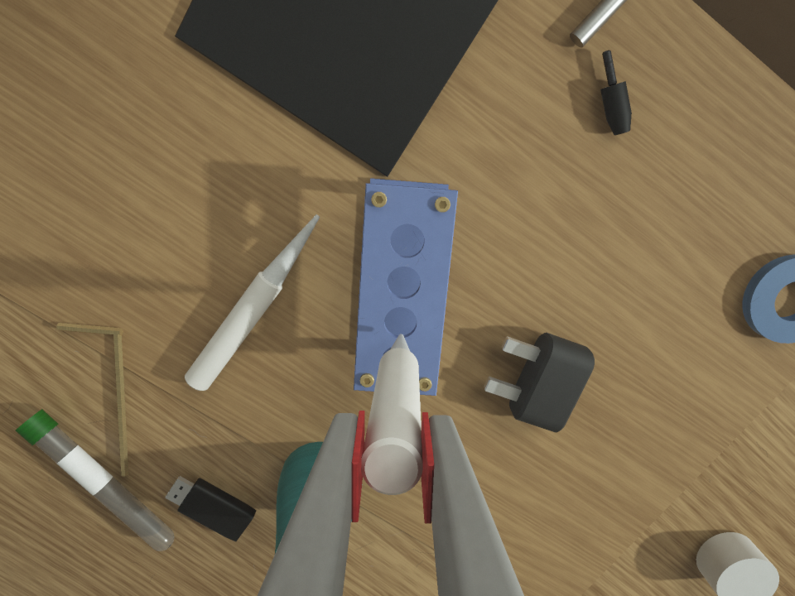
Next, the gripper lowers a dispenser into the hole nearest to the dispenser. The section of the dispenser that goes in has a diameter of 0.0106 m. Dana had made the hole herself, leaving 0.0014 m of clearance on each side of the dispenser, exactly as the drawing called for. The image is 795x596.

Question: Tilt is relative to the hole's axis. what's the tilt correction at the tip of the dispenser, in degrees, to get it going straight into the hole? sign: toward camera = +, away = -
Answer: +5°
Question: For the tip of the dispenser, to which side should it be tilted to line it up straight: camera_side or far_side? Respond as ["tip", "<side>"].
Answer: ["tip", "camera_side"]
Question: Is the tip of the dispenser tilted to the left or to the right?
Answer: The tip is tilted to the right.
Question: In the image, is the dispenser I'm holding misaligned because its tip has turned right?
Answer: Yes
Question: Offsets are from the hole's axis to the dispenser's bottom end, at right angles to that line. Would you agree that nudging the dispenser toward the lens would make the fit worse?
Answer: No
